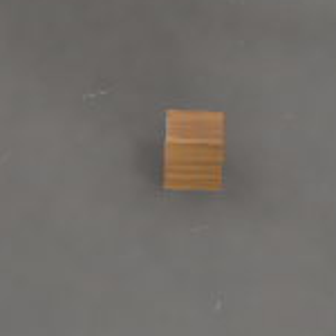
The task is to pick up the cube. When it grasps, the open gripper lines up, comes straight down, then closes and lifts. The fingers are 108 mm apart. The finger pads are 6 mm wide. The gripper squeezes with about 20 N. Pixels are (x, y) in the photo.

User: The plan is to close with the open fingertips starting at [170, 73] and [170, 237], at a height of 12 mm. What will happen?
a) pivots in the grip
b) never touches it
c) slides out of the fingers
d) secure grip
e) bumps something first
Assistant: d
